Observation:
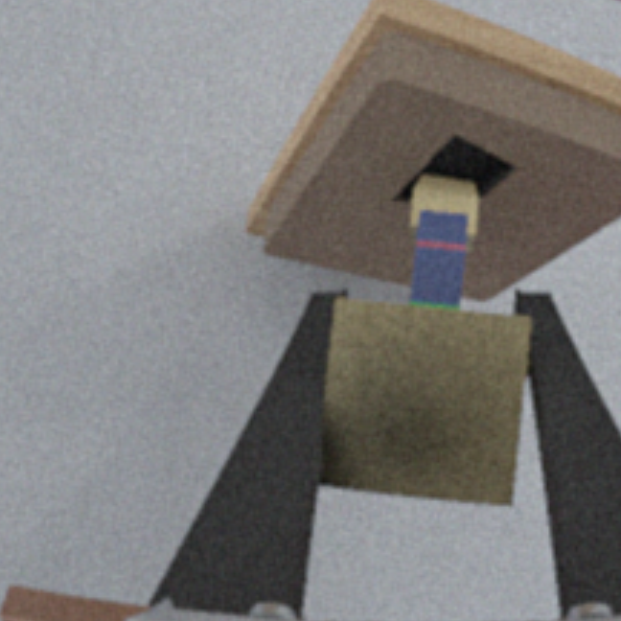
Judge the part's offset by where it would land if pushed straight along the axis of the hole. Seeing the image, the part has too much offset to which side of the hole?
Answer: The left
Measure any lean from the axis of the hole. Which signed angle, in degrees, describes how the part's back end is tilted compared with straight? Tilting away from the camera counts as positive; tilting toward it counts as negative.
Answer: +13.9°
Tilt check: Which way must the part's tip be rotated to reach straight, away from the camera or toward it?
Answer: The tip must be rotated 13.9° away from the camera.
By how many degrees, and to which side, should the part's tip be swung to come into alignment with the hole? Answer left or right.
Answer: 4.9 degrees, left
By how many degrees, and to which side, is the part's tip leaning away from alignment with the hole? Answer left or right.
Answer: 4.9 degrees, right
